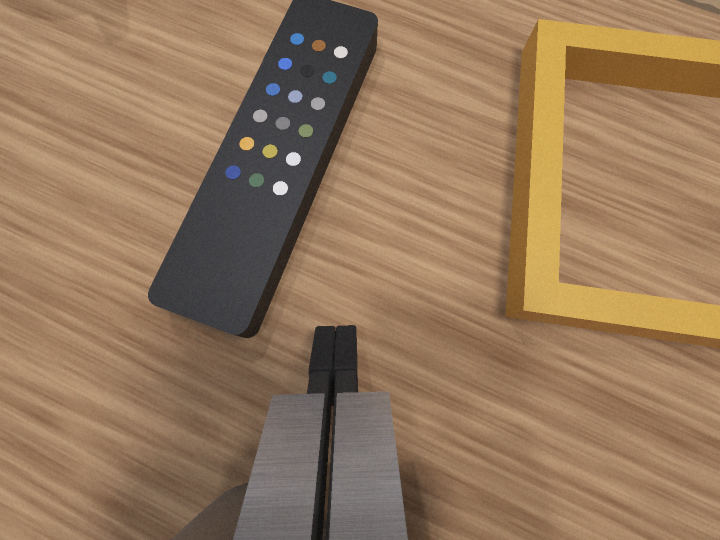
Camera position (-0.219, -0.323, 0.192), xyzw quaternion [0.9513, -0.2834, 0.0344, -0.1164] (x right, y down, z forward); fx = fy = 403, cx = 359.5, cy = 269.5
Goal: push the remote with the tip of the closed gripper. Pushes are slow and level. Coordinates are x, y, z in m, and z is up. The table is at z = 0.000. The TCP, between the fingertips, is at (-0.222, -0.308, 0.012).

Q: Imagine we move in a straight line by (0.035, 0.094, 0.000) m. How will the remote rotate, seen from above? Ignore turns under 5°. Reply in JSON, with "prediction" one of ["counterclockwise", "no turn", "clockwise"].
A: {"prediction": "no turn"}

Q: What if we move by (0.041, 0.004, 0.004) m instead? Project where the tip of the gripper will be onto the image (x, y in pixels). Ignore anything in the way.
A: (409, 283)

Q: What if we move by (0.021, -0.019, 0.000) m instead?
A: (400, 354)

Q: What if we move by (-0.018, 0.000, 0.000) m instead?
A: (302, 365)
